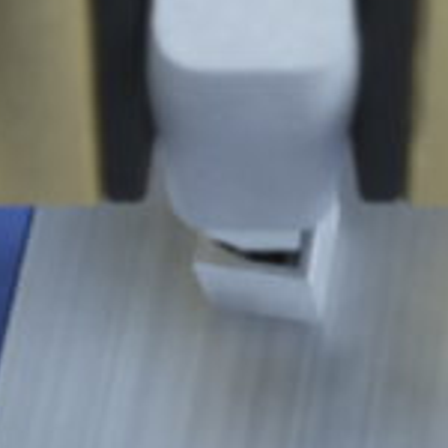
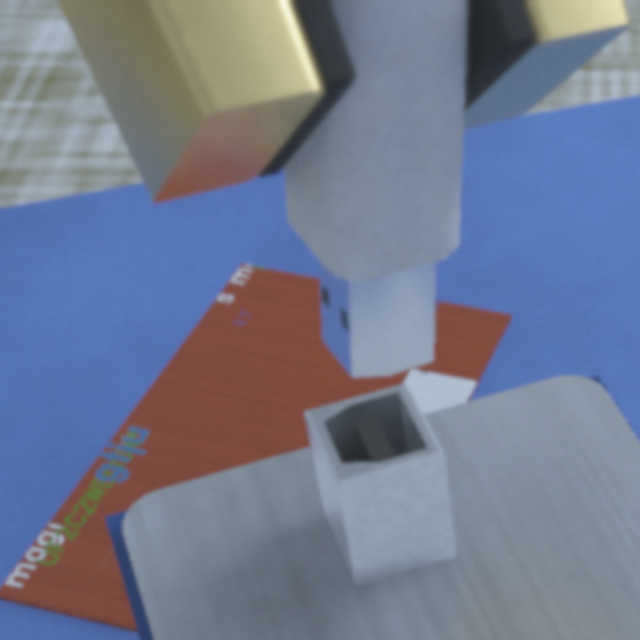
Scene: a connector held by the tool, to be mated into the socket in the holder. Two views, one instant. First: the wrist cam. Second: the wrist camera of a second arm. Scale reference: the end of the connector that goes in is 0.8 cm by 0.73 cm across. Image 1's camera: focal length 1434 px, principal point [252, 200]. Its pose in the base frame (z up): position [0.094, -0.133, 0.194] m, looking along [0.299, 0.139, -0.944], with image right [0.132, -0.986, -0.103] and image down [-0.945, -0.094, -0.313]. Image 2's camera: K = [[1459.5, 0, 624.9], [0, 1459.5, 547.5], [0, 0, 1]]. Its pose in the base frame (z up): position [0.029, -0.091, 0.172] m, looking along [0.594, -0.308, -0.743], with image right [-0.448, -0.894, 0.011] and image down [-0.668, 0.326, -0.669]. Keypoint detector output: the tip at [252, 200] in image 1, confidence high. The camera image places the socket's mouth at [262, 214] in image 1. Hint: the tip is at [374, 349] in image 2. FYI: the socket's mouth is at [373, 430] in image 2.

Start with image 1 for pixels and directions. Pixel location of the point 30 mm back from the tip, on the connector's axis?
[252, 53]
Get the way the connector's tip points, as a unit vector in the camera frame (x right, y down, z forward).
[0.00, 0.29, 0.96]
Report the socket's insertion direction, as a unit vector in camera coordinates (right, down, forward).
[0.10, 0.31, 0.94]
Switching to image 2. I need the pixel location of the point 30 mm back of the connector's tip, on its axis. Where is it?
[370, 27]
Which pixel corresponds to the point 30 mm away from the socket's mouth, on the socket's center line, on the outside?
[329, 156]
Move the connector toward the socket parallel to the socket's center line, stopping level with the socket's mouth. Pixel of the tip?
[389, 445]
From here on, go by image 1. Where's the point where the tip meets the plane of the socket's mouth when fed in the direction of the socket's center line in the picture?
[266, 243]
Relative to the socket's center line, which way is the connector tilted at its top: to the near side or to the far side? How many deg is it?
Near side, 3°
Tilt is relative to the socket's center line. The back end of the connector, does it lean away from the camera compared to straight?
No
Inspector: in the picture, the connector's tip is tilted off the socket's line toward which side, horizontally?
Left
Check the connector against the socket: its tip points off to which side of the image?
Left
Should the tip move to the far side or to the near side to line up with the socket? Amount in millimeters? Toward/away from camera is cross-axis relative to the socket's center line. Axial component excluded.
Far side, 3 mm
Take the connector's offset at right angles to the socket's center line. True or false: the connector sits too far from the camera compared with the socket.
False
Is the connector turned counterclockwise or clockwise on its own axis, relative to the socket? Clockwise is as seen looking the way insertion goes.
Counterclockwise
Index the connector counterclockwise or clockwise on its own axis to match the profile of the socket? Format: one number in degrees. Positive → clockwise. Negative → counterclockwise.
10
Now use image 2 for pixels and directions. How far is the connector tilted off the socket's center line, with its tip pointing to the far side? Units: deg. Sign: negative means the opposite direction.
-1
